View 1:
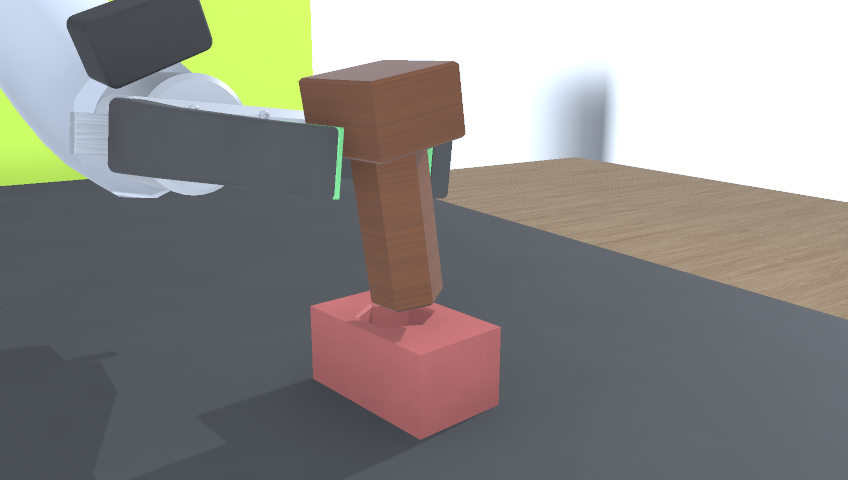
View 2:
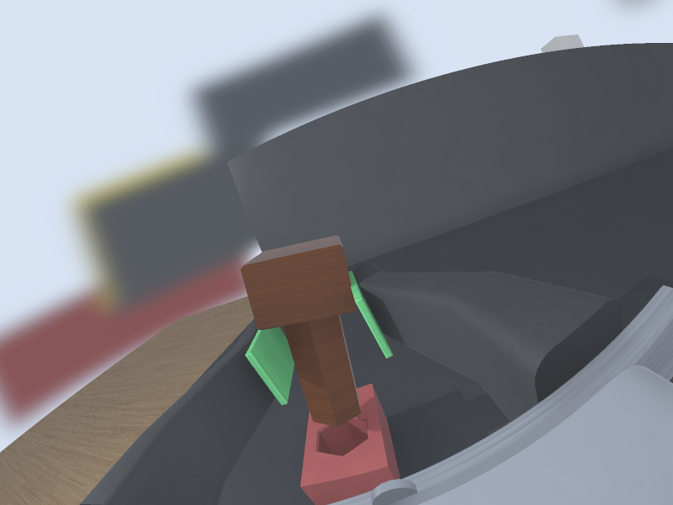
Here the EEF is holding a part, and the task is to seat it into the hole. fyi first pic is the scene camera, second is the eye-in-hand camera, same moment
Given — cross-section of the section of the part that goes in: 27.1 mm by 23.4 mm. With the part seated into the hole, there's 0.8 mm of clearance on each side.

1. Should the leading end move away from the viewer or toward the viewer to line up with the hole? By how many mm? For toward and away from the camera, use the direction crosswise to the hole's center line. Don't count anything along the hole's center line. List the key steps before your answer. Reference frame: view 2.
View 2: leading end at (337, 411), hole at (342, 434)
View 1: leading end at (407, 297), hole at (395, 313)
Let g be the gap along the axis, d the offset away from view 2's camera, and s the offset to the right in view 2
s ≈ 3.2 mm
In view 2 it looks 11.6 mm out along the axis: 0.76 g + 0.65 d - 0.01 s = 11.6
In view 1 it looks 5.9 mm out along the axis: 0.94 g - 0.19 d - 0.28 s = 5.9
Solving: g = 8.8 mm, d = 7.6 mm
=> 7.6 mm toward

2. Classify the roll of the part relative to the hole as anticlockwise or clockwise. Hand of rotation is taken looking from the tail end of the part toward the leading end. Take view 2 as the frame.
Anticlockwise

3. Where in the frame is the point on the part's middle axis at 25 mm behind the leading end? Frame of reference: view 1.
(399, 234)

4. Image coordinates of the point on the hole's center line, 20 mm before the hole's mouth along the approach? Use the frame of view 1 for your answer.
(395, 263)

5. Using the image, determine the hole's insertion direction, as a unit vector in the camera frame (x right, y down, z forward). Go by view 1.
[0.00, 0.97, 0.24]

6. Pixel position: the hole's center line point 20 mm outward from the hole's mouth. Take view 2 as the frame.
(326, 405)

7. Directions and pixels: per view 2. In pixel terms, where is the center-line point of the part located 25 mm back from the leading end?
(325, 370)

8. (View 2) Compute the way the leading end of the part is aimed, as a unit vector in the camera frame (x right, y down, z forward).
[0.21, 0.97, 0.16]

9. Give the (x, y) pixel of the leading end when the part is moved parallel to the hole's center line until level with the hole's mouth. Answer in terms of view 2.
(343, 423)

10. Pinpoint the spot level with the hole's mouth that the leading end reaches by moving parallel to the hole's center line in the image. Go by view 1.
(408, 319)
